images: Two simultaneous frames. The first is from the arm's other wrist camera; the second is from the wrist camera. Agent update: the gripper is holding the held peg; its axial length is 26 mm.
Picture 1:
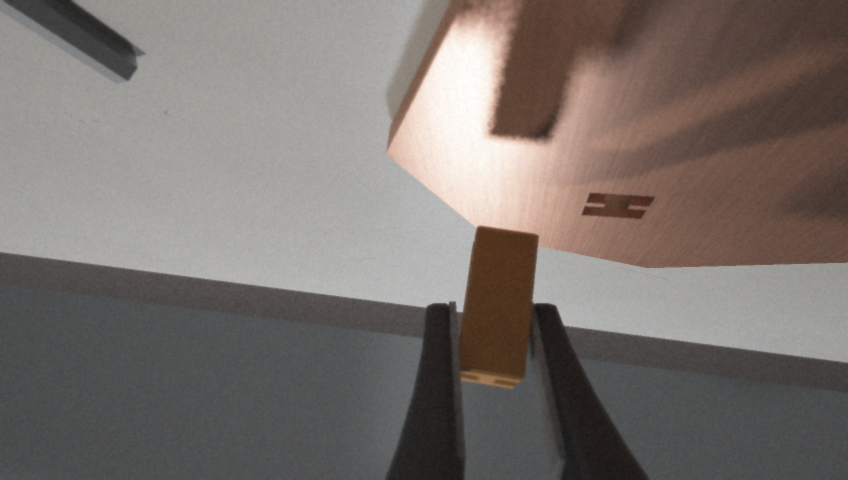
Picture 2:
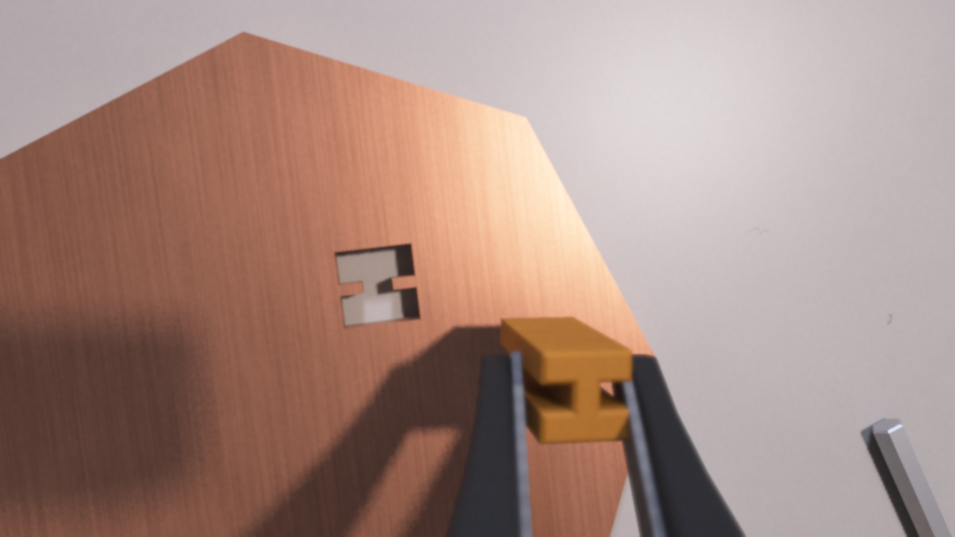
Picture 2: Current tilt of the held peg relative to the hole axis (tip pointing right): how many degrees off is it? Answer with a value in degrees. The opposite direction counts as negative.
-3
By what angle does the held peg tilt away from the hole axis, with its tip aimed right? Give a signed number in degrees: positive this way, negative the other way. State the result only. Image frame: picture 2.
-3
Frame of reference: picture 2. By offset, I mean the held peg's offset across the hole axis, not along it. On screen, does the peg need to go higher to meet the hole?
Yes
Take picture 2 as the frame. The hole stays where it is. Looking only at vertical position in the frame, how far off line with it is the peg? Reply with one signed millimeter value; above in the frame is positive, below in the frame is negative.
-9.5 mm
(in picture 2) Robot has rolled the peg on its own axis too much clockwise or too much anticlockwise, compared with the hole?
clockwise
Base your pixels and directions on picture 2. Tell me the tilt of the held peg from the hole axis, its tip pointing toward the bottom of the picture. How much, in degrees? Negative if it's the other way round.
-4
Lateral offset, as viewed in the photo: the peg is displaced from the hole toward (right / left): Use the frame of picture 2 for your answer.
Right
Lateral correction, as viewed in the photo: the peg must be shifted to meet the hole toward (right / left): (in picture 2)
Left
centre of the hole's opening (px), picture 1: (616, 206)
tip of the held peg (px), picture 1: (504, 239)
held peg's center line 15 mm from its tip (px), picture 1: (494, 317)
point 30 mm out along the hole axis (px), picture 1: (614, 352)
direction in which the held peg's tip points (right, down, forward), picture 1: [0.16, -0.92, 0.36]
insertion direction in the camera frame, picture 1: [0.12, -0.95, 0.30]
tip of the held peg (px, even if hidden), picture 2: (535, 353)
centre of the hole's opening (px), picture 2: (377, 286)
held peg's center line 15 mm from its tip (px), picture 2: (562, 376)
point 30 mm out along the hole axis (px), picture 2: (375, 299)
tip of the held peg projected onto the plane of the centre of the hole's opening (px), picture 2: (520, 342)
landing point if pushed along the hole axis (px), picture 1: (509, 175)
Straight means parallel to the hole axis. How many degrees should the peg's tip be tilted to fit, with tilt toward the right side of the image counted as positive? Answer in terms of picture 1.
-2°
